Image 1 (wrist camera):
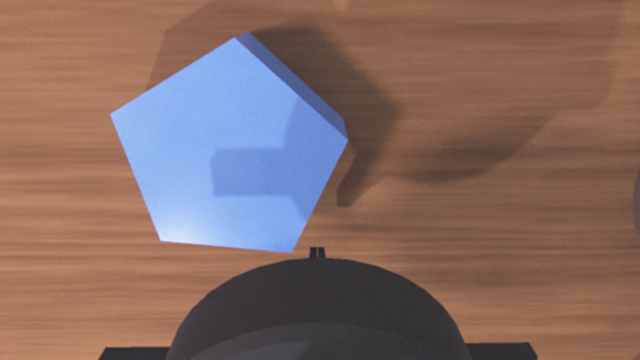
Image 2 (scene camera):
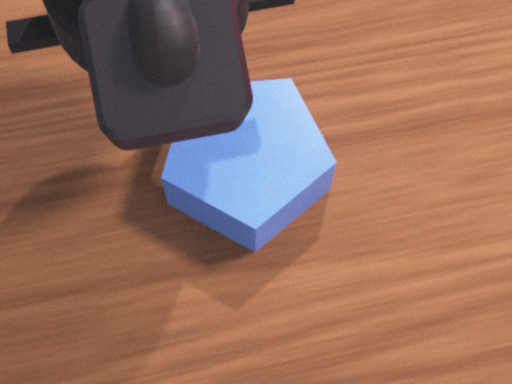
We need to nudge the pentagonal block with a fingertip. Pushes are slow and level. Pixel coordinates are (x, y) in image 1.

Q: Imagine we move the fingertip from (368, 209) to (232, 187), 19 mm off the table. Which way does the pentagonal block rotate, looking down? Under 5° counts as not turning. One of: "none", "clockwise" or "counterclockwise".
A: clockwise
